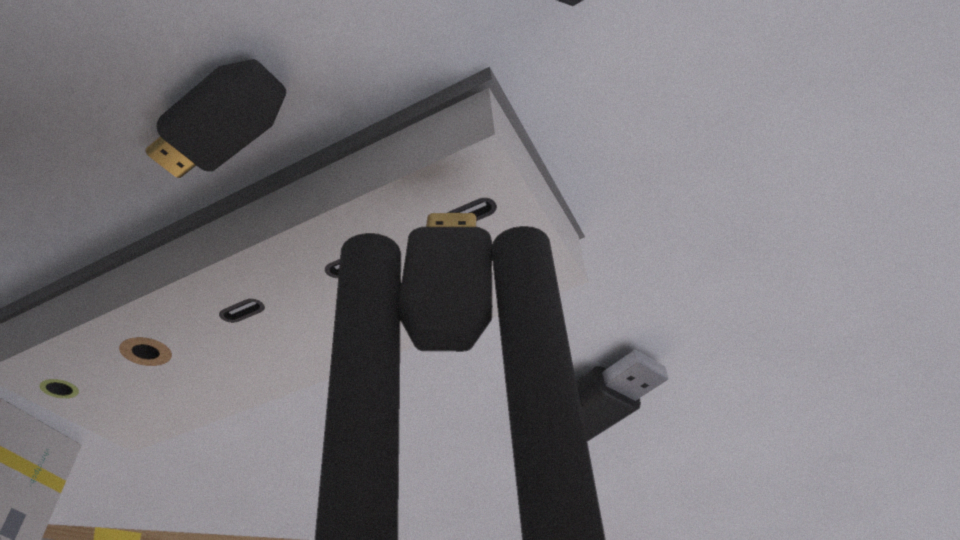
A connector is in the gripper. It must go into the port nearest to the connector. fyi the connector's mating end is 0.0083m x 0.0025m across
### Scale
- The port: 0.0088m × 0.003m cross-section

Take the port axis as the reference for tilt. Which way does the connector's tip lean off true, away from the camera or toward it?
Away
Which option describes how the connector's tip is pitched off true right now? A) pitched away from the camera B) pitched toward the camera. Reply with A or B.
A
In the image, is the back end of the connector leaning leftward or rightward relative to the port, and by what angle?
Leftward, 4°
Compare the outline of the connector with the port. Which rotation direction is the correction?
Counterclockwise
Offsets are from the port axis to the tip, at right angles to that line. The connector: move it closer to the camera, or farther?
Farther
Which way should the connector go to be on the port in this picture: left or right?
right
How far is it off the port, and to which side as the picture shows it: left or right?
3 mm to the left
